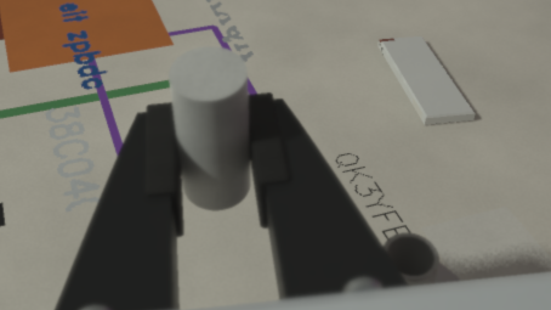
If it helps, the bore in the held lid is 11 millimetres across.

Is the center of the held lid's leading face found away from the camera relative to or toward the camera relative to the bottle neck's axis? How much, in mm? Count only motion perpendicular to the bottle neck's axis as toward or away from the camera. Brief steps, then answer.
Leading end at [216, 183], bottle neck at [410, 255]
Gap along the axis ≈ 0.2 mm
Pushed straight on, it lands at [216, 184]
Its miss has a component of 60.1 px away from the camera
Scale that way ≈ 4.32 px/mm
Offset = 60.1 / 4.32 = 13.9 mm
Answer: away, 13.9 mm
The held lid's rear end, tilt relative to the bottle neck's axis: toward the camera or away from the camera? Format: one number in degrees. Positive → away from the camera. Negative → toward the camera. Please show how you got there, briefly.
Leading end at [216, 183]
30 mm back along its center line: [208, 77]
If it were straight, that would be at [206, 76]
The difference has a component of 0.8 px toward the camera
At about 4.0 px/mm, that's 0.8 / 4.0 = 0.2 mm
Its rear end leans asin(0.2 / 30) = 0° that way
Answer: 0
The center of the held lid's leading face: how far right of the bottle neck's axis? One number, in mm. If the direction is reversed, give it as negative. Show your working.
Leading end at [216, 183], bottle neck at [410, 255]
Gap along the axis ≈ 0.2 mm
Pushed straight on, it lands at [216, 184]
Its miss has a component of 195.2 px left
Scale that way ≈ 5.23 px/mm
Offset = 195.2 / 5.23 = 37.3 mm
Answer: -37.3
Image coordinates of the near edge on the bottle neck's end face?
[412, 280]
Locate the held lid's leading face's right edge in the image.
[250, 185]
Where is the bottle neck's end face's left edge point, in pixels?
[382, 253]
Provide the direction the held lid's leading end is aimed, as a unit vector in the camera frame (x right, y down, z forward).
[0.05, 0.74, 0.67]
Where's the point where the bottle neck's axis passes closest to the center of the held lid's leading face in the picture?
[410, 254]
